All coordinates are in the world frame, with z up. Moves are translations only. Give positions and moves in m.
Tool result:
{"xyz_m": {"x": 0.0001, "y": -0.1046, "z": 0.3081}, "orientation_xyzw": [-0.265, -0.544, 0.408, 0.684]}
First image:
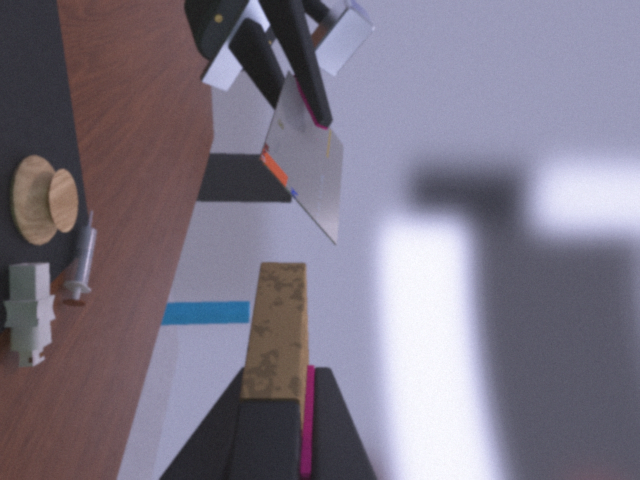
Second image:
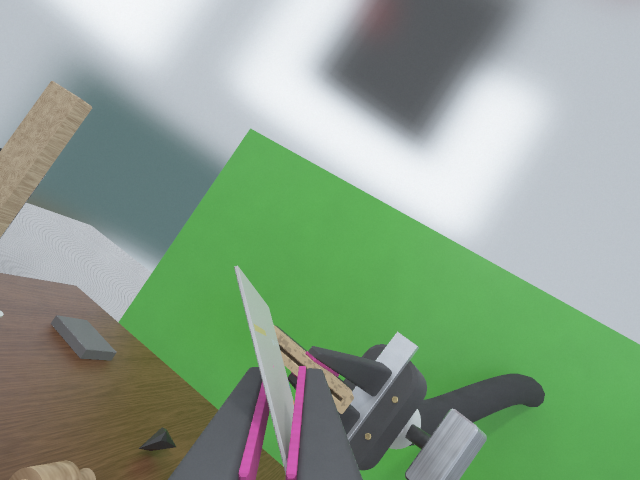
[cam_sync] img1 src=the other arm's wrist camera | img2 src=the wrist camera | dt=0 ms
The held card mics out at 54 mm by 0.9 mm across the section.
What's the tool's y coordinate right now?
-0.1046

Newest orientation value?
[-0.265, -0.544, 0.408, 0.684]
